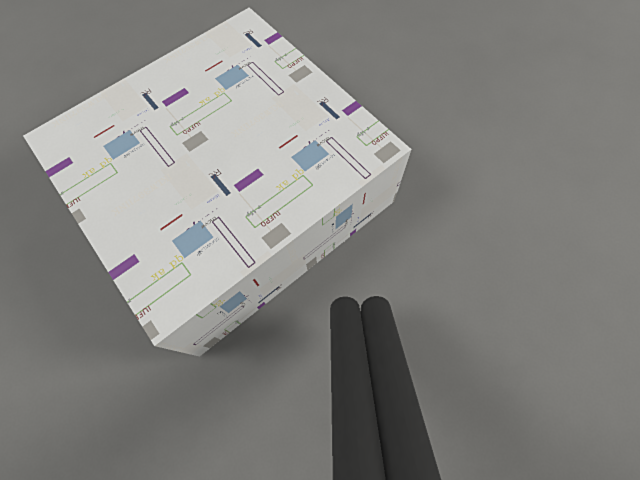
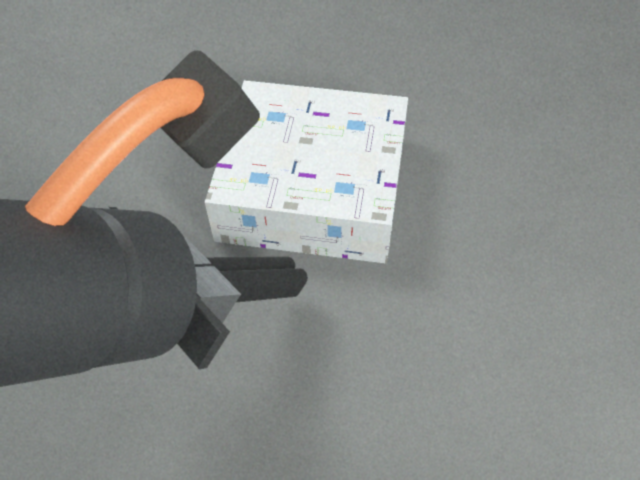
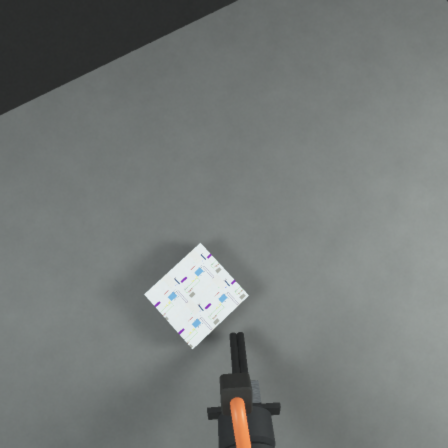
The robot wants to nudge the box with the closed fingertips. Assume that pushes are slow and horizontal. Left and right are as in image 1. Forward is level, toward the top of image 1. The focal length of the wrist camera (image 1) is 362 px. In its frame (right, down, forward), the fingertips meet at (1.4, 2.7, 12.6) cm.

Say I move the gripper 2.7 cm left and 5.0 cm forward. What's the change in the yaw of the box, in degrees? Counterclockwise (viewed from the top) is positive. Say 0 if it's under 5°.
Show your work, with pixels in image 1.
The push goes from (359, 316) to (286, 193).
In image 1, it goes mostly up.
The center of mass is at (225, 171).
The push's line passes right of the center of mass.
Pushing up, right of the center of mass, turns it counterclockwise.
Answer: 8

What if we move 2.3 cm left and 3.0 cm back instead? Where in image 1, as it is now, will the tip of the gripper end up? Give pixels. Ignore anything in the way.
(291, 410)

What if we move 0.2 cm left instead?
(353, 317)

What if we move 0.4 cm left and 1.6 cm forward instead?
(346, 273)

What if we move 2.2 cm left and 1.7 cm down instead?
(301, 325)
